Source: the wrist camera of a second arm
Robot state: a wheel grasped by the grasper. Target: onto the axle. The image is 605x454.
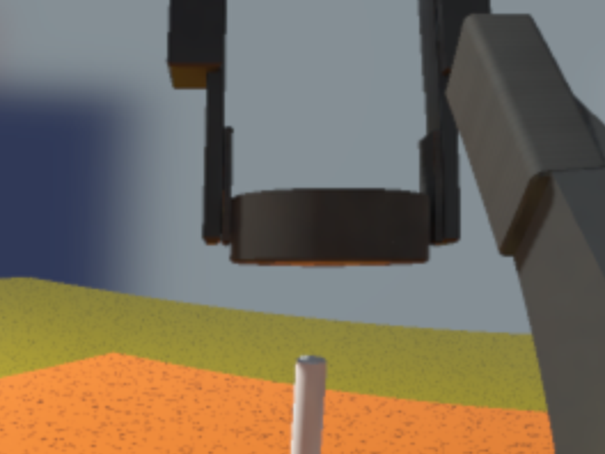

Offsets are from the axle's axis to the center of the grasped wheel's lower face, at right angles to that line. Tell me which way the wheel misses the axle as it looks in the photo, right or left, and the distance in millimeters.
Right, 3.7 millimeters

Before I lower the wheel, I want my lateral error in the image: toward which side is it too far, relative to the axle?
The right.

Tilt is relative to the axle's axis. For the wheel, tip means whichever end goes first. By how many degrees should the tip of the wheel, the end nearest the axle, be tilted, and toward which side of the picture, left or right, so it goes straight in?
2° to the left

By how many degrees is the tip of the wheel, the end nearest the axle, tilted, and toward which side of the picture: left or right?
2° to the right

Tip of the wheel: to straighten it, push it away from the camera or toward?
Away

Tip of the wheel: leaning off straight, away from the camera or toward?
Toward

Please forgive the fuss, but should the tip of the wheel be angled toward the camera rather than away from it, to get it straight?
No
